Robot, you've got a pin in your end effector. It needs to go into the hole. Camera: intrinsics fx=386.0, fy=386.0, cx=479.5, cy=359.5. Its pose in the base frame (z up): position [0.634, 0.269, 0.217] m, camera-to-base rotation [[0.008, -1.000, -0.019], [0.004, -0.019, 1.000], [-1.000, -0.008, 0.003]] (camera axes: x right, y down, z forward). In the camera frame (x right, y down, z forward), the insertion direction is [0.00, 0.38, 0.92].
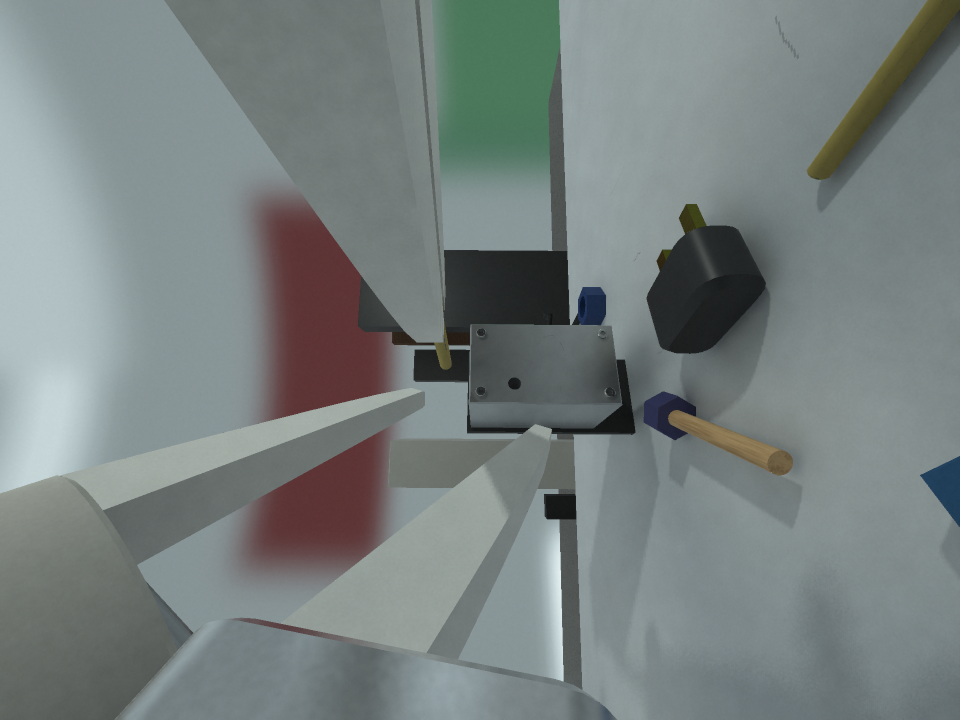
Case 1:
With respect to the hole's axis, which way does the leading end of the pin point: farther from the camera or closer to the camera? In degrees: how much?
0.0 deg
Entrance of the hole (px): (514, 383)

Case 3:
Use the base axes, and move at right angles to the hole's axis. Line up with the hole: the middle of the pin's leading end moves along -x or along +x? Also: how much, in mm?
6.7 mm -x
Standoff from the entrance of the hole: 4.5 mm
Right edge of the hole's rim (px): (521, 383)
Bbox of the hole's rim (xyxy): [508, 377, 521, 389]
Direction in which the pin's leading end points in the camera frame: [0.00, 0.38, 0.92]

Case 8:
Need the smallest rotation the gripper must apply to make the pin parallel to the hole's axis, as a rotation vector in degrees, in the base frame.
[0, 0, 0]
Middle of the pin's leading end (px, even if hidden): (446, 364)

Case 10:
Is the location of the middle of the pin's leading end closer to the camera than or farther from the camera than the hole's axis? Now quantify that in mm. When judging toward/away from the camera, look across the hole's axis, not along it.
7.5 mm farther

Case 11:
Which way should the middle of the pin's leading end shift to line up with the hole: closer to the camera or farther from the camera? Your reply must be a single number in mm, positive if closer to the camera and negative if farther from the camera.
+7.5

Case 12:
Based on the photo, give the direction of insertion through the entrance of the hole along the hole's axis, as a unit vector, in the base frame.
[-0.40, 0.92, 0.00]

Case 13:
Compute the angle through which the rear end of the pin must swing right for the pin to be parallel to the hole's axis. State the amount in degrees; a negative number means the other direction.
0.0
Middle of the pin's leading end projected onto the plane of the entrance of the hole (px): (446, 368)
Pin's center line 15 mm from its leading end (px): (443, 351)
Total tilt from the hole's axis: 0.0 deg
